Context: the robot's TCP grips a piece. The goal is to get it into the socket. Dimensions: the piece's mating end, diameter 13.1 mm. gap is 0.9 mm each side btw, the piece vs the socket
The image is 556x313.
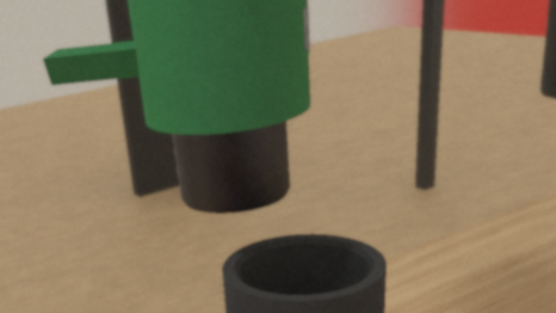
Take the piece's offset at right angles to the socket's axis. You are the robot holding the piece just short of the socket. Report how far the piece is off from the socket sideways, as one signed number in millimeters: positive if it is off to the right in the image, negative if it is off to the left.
-7.5 mm
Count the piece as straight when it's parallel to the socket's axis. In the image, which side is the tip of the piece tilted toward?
Right
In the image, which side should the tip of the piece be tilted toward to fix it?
Left
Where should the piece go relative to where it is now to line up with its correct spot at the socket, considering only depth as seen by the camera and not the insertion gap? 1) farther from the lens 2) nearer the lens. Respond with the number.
2
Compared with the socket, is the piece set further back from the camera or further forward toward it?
Further back
